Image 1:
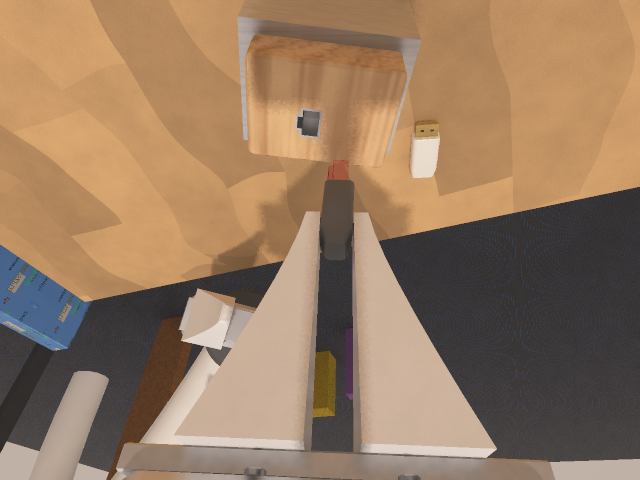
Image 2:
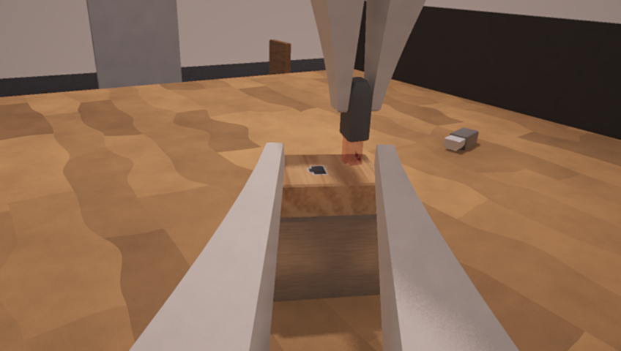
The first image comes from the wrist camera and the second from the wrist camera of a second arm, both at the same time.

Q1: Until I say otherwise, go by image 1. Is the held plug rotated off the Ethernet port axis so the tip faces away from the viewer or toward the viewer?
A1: toward

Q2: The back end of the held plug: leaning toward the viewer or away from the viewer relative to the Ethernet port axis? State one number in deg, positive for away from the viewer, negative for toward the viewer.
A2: 3

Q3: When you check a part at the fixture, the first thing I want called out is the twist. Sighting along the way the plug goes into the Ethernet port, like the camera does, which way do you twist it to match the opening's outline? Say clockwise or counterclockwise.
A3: clockwise

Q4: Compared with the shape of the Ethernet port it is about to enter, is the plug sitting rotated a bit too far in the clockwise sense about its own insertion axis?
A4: No

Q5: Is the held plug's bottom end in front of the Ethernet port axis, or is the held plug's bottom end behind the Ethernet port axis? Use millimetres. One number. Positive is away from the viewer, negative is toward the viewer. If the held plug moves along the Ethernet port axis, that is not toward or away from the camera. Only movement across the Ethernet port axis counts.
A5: 15

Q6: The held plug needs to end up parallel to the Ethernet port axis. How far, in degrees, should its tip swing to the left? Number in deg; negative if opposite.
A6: 2

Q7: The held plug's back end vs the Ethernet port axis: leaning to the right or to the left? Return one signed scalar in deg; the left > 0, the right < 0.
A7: 2
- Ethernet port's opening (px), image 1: (310, 123)
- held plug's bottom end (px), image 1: (341, 169)
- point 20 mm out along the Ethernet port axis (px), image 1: (307, 150)
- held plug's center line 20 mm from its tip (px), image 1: (338, 201)
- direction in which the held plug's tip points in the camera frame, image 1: [0.09, -0.78, 0.62]
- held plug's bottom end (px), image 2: (352, 161)
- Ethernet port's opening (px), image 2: (318, 170)
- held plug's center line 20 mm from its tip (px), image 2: (354, 127)
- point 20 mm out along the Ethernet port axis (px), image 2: (320, 138)
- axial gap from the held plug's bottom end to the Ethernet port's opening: 11 mm
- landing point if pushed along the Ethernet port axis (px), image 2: (350, 179)
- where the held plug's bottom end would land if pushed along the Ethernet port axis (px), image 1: (341, 154)

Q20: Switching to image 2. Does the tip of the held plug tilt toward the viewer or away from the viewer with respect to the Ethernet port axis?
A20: away

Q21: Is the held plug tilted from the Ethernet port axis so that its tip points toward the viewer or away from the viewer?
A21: away
